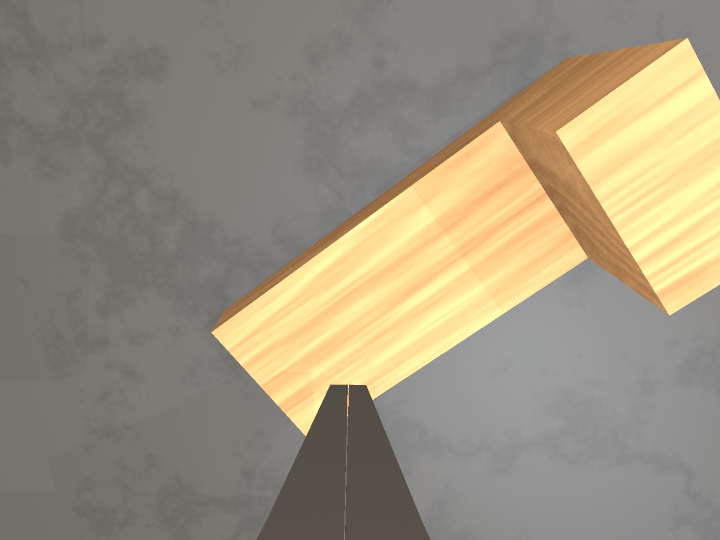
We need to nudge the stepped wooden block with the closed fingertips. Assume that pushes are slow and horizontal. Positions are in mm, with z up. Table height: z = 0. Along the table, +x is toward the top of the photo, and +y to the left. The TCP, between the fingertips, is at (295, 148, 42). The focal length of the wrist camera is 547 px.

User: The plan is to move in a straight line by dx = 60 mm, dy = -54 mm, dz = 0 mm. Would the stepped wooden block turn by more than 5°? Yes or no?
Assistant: No

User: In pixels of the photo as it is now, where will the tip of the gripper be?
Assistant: (591, 169)

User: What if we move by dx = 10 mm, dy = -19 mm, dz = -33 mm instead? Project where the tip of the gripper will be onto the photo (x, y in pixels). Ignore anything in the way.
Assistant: (411, 321)

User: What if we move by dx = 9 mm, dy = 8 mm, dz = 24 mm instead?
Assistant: (306, 436)
